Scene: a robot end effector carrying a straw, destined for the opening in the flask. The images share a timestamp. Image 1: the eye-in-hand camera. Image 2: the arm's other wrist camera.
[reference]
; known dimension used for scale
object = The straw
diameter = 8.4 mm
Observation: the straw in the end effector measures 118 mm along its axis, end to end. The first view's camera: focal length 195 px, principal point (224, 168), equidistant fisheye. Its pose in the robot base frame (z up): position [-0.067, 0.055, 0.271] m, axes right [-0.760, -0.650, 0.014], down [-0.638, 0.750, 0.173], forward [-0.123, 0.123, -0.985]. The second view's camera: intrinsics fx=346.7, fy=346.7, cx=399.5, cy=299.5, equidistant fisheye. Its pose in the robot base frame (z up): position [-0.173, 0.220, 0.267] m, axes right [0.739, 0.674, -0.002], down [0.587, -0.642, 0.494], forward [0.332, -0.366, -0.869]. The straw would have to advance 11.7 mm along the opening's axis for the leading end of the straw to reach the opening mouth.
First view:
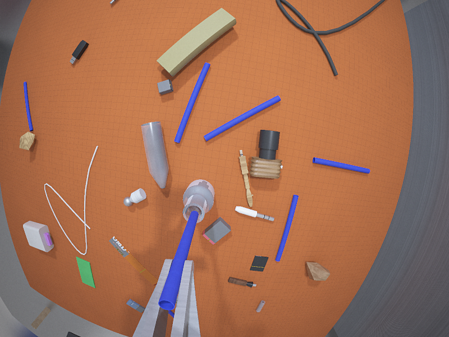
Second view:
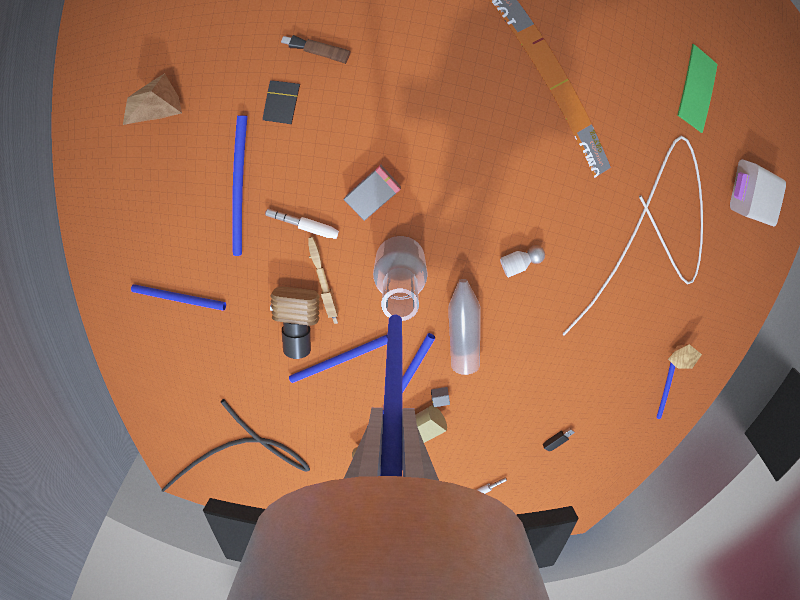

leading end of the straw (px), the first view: (194, 214)
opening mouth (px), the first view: (193, 213)
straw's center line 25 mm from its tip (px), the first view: (191, 225)
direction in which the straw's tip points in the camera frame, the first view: [-0.02, -0.17, 0.98]
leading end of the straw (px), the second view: (395, 320)
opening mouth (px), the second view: (400, 305)
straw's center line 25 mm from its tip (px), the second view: (394, 345)
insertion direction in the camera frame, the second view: [0.00, -0.49, 0.87]
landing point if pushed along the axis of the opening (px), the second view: (395, 310)
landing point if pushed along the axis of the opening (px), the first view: (195, 210)

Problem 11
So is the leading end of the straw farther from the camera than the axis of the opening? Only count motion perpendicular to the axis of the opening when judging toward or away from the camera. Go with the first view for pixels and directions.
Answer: no

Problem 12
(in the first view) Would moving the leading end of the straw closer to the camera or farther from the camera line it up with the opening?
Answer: farther

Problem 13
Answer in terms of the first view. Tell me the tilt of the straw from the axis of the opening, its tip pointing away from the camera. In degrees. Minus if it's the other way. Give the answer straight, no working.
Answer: 0

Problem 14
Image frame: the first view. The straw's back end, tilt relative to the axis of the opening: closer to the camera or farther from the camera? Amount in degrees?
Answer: 0 degrees
